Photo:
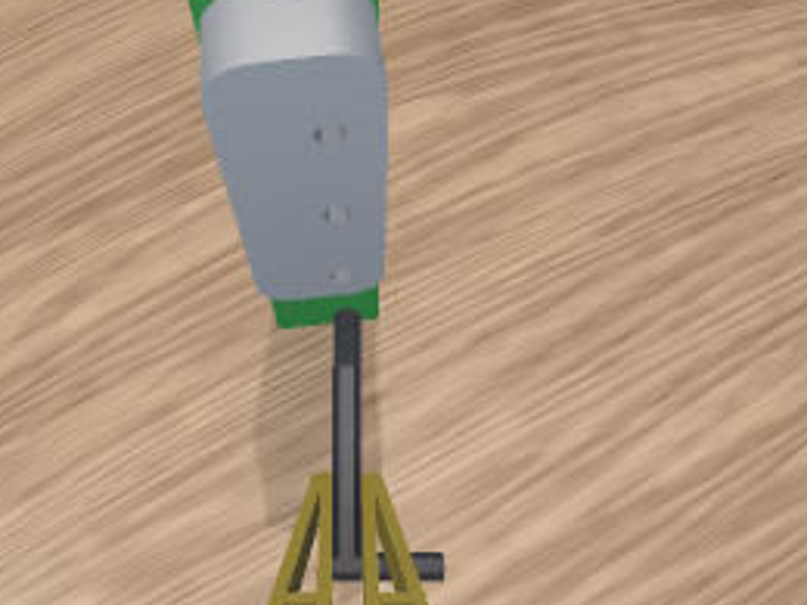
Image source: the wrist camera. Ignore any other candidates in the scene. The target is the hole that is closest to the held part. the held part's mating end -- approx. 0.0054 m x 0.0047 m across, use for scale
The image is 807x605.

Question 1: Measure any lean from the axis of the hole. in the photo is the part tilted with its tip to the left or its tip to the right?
right
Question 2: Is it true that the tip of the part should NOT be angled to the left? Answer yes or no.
no
